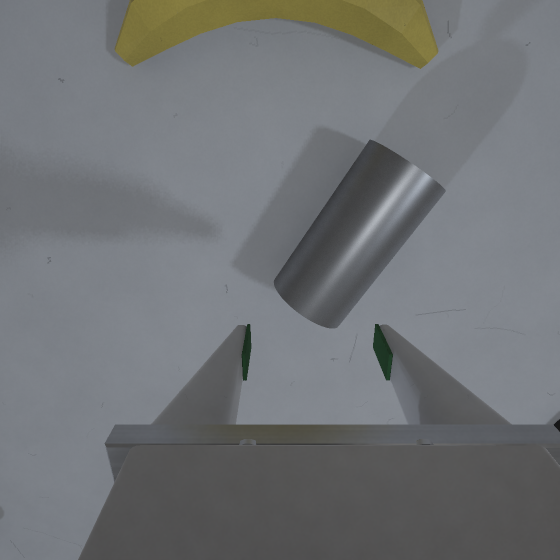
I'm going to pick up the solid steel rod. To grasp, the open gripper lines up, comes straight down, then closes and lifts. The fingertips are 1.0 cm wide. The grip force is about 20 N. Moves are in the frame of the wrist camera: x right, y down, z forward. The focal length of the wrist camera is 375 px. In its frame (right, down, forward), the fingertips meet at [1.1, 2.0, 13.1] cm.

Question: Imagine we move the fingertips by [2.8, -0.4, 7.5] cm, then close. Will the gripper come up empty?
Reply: Yes
